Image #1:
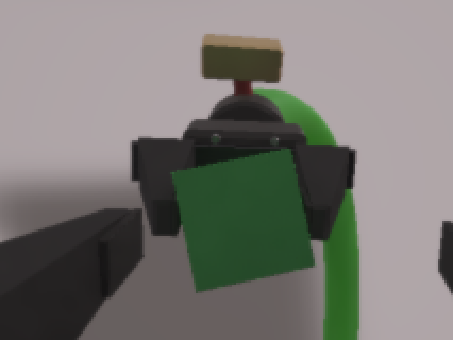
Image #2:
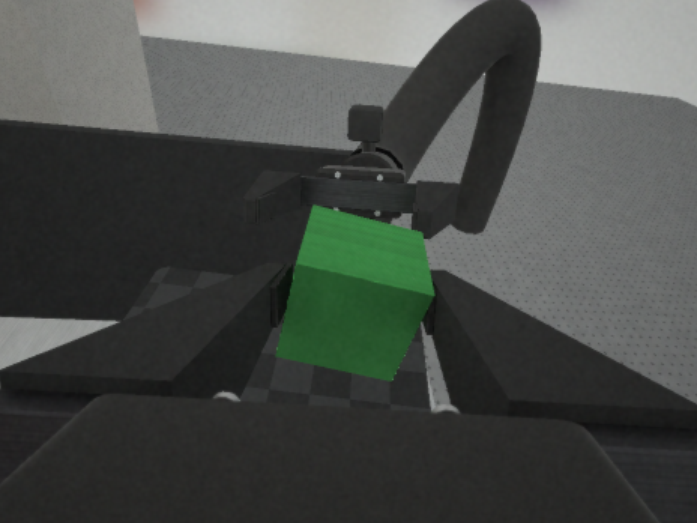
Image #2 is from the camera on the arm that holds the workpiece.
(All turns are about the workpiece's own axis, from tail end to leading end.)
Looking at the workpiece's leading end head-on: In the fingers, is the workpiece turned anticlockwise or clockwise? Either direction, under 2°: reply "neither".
anticlockwise
